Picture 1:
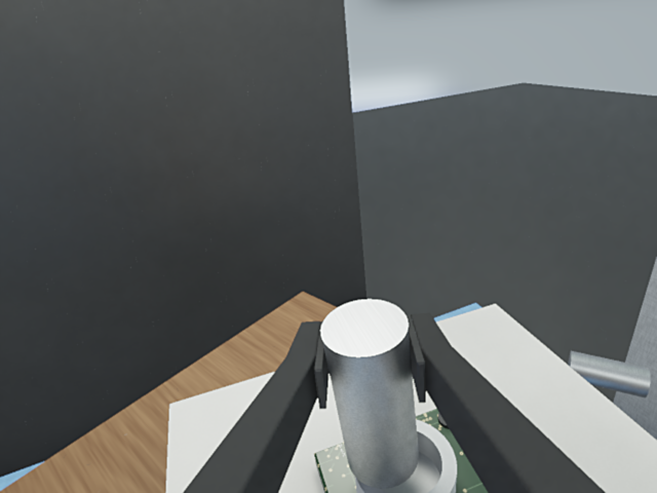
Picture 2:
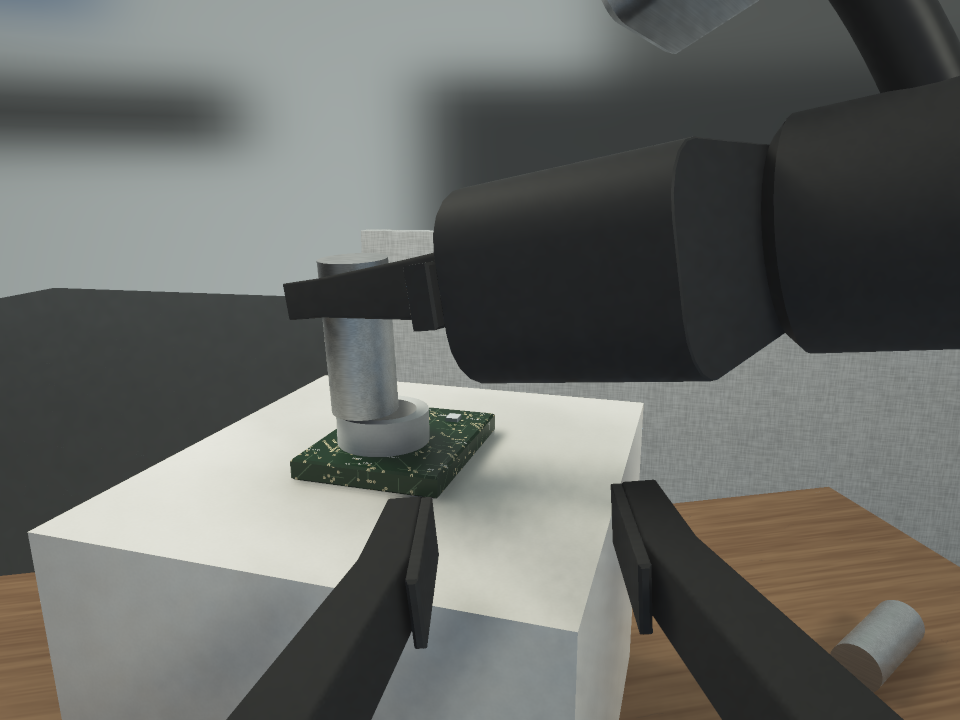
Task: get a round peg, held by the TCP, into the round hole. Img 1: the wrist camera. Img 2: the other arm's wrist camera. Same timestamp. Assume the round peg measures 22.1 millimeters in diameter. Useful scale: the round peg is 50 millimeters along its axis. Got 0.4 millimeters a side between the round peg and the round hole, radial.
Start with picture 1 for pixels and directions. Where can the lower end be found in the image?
(382, 453)

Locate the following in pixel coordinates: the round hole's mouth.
(404, 460)

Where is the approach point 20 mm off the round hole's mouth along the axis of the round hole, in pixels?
(402, 415)

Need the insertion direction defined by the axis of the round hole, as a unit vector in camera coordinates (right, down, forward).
[0.09, 0.88, 0.46]

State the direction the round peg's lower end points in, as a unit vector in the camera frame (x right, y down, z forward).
[0.14, 0.88, 0.46]

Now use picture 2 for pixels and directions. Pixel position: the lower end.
(365, 408)

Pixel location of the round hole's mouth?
(382, 409)

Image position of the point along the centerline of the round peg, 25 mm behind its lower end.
(359, 336)

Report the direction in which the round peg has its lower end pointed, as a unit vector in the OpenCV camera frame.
[0.03, 0.96, 0.29]

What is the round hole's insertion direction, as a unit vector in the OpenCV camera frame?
[0.00, 0.97, 0.25]

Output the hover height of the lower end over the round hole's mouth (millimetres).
2

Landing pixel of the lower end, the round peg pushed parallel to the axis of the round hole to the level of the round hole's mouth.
(365, 413)

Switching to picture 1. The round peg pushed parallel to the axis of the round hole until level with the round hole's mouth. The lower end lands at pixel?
(382, 456)

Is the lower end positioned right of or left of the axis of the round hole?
Left

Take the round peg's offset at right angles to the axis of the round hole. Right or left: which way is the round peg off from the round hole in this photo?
It's off to the left.

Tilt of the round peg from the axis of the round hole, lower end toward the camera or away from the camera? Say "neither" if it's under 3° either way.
neither

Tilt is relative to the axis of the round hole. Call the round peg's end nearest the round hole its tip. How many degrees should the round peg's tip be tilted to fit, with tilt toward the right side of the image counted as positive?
-3°

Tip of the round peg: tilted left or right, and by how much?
Right by 3°

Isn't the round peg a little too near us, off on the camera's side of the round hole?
No
